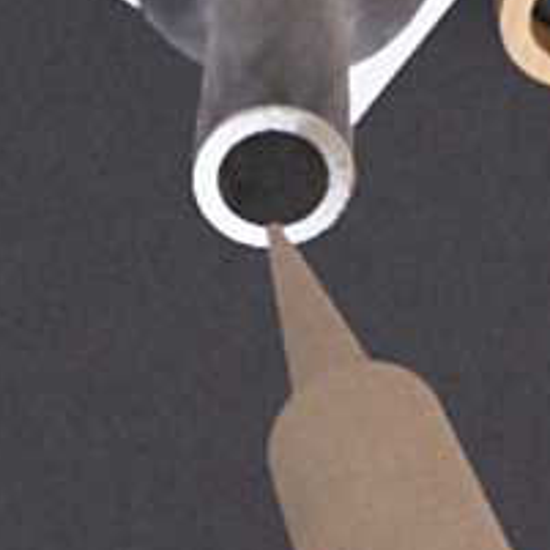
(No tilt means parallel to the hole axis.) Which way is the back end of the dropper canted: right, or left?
It's canted right.

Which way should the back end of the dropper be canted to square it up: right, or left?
It should be canted left.

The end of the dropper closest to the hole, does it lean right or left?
It leans left.

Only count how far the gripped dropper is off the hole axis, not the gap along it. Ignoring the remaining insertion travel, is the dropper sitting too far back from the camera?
Yes.

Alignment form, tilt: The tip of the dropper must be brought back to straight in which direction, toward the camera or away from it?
The tip must be brought back 7° toward the camera.

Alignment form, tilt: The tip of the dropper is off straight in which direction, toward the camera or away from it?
The tip is off straight by 7° away from the camera.
